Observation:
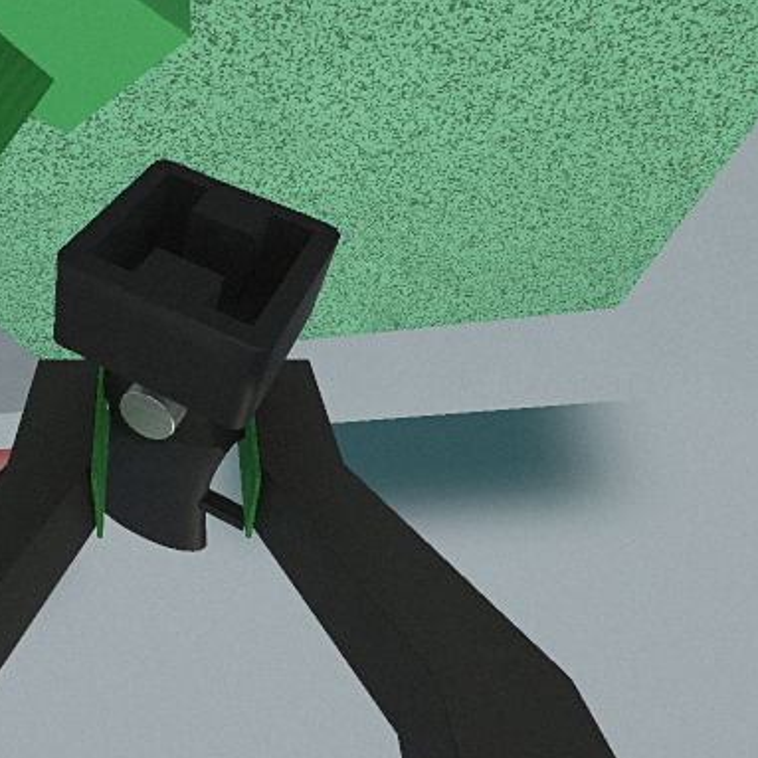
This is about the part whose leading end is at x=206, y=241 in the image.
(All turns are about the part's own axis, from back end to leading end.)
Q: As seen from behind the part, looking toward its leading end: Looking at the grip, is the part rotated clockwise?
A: No

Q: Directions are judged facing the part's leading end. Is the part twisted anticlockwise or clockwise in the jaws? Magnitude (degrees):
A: 28° clockwise

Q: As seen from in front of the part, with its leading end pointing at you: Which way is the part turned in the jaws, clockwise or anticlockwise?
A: Clockwise

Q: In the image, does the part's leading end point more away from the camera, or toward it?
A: Toward

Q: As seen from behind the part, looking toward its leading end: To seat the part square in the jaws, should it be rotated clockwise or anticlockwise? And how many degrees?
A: 28° clockwise
